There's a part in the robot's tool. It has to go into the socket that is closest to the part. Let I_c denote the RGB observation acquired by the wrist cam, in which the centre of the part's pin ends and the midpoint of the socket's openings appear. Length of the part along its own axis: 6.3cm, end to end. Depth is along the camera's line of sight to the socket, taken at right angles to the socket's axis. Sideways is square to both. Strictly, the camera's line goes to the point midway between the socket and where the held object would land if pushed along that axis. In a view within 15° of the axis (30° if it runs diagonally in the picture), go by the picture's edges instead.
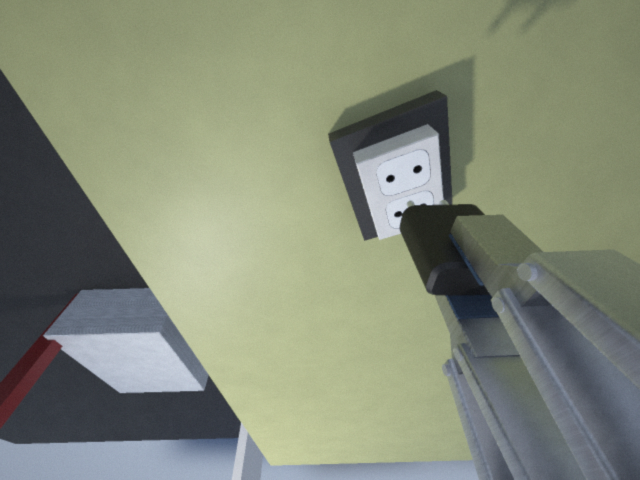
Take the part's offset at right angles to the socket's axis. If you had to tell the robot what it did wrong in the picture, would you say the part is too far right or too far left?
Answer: I'd say it's too far right.
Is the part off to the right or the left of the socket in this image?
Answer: The right
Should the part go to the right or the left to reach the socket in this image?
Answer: The left
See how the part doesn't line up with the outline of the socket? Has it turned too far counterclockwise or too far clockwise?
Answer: clockwise
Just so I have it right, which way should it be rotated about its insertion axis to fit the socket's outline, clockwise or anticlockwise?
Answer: Anticlockwise
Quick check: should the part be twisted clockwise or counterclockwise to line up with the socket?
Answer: counterclockwise
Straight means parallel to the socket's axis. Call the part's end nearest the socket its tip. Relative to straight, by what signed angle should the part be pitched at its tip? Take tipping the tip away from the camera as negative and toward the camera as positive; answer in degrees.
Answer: +2.7°
